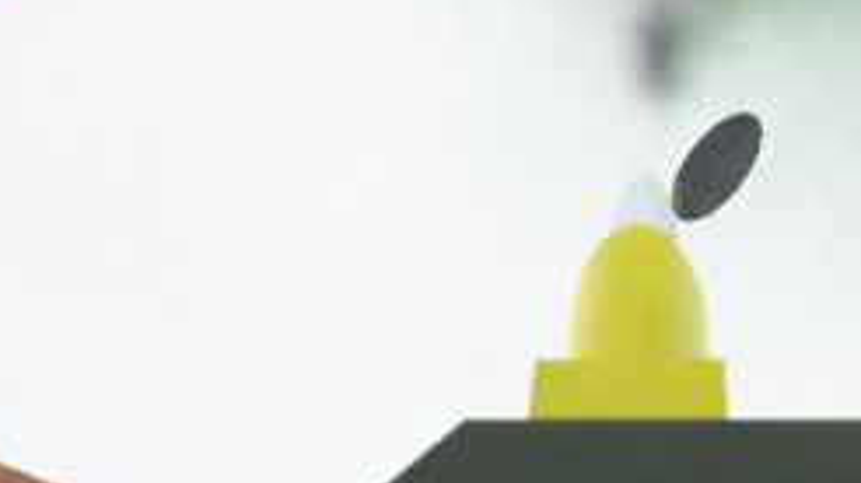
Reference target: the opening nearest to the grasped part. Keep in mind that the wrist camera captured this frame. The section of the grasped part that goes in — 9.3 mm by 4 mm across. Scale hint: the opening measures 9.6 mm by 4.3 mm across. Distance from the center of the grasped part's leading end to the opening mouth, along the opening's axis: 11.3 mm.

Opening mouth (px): [715, 168]
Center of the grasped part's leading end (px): [643, 237]
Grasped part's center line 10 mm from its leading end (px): [640, 329]
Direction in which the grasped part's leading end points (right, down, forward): [0.00, -0.43, 0.90]
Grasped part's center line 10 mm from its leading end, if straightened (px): [636, 339]
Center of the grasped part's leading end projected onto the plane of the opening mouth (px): [650, 141]
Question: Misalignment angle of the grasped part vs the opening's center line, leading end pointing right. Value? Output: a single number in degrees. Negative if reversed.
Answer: -1
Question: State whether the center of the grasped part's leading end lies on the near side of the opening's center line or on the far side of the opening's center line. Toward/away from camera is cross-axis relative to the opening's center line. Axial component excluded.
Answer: Near side
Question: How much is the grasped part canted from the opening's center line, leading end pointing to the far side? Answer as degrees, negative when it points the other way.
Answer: 4
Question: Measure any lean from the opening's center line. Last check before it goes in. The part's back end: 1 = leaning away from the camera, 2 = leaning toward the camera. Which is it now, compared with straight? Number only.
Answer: 2
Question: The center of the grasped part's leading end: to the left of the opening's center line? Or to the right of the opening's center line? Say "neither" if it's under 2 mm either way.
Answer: Left
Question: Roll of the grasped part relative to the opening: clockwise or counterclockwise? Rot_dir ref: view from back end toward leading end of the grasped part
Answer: Counterclockwise
